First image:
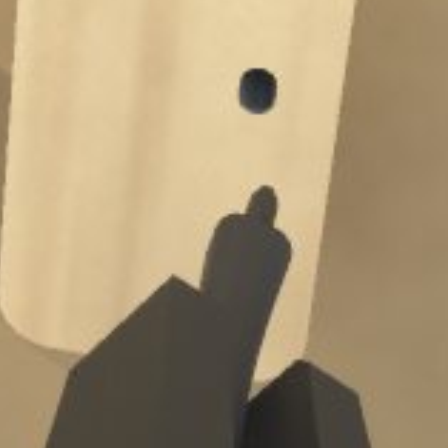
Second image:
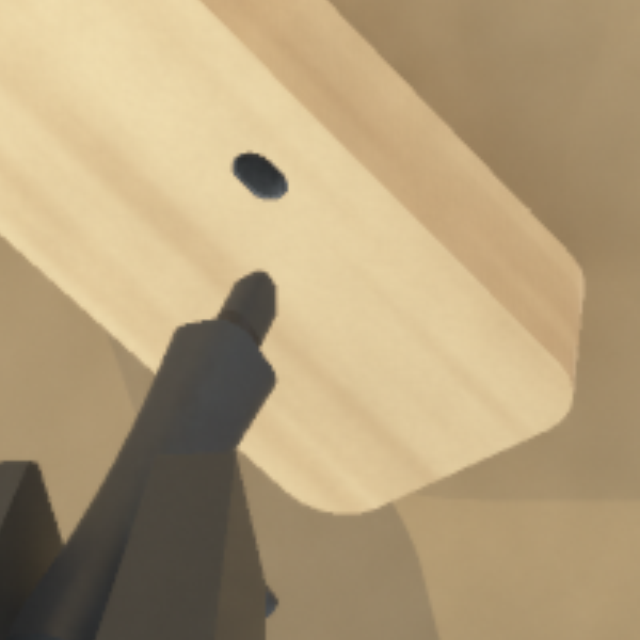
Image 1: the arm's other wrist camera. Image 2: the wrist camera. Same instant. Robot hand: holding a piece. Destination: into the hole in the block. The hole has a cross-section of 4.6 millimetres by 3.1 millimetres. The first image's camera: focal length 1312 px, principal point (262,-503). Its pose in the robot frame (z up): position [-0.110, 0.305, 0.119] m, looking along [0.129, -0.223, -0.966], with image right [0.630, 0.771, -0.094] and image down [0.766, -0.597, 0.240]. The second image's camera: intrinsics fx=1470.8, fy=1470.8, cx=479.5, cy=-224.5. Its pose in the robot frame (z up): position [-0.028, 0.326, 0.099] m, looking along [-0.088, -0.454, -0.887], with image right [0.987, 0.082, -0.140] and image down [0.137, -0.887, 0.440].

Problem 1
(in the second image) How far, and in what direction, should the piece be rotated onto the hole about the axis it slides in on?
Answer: 12 degrees counterclockwise

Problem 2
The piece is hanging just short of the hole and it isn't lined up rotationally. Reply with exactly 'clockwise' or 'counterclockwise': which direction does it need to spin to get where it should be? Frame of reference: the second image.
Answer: counterclockwise

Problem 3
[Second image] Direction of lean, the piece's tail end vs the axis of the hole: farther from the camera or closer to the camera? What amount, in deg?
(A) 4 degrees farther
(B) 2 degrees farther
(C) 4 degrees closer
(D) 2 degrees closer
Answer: A

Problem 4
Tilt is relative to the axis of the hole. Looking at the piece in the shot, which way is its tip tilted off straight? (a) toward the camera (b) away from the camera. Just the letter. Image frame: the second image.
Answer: a

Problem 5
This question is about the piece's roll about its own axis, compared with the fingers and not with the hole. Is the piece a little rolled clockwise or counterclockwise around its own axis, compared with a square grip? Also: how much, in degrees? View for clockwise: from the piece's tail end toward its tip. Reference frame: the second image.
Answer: 23 degrees counterclockwise

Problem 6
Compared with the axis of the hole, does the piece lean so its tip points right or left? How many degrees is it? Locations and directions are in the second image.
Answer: 6 degrees right

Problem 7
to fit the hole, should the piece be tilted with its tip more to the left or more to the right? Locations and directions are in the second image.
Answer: left
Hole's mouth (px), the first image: (257,91)
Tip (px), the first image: (265,196)
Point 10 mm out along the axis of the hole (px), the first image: (246,168)
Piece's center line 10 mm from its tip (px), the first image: (241,281)
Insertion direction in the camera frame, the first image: [0.09, -0.24, 0.97]
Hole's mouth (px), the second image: (259,176)
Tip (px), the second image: (264,281)
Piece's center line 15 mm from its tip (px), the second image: (174,454)
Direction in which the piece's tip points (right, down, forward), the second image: [0.26, -0.45, 0.85]
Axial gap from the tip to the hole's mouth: 1.0 cm
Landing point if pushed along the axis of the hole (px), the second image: (298,187)
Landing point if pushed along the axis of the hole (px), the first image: (275,117)

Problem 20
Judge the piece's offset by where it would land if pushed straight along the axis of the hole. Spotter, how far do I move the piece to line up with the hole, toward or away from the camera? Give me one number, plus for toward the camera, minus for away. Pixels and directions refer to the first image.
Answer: +3 mm

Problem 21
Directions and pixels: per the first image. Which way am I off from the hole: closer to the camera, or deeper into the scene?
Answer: Deeper into the scene.

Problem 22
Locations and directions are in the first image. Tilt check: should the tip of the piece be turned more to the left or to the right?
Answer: left

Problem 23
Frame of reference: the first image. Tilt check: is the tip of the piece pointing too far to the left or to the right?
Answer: right
